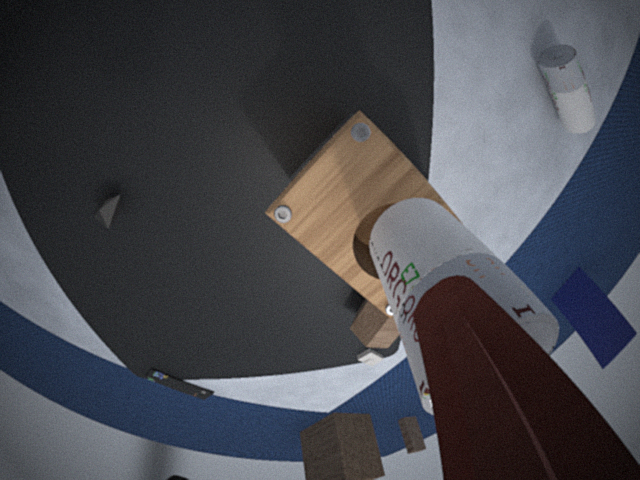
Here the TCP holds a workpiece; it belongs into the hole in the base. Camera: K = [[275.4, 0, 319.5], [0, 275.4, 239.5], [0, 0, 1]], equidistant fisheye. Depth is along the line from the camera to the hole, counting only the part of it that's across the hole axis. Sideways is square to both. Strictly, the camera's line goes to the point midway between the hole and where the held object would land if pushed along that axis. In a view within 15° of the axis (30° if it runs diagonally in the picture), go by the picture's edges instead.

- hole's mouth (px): (395, 244)
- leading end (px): (412, 240)
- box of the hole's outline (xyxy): [352, 203, 435, 280]
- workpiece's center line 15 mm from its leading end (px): (427, 261)
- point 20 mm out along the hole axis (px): (405, 270)
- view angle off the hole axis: 26.9°
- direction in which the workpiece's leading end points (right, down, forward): [-0.03, -0.45, 0.89]
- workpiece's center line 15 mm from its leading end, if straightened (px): (423, 258)
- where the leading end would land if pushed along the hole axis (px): (409, 234)
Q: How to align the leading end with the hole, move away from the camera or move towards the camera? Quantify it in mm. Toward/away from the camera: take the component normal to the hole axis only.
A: 1.0 mm away
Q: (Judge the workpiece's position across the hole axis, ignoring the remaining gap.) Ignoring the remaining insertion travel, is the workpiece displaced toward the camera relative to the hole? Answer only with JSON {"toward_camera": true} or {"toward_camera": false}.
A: {"toward_camera": true}
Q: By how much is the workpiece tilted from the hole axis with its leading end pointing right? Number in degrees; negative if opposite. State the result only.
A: -3.2
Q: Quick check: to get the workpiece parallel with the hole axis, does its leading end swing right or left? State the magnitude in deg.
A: 3.2° right
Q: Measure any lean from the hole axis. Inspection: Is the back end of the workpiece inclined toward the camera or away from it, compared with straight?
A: The back end is inclined 5.5° away from the camera.
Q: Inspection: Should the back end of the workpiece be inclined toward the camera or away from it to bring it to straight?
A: The back end should be inclined 5.5° toward the camera.
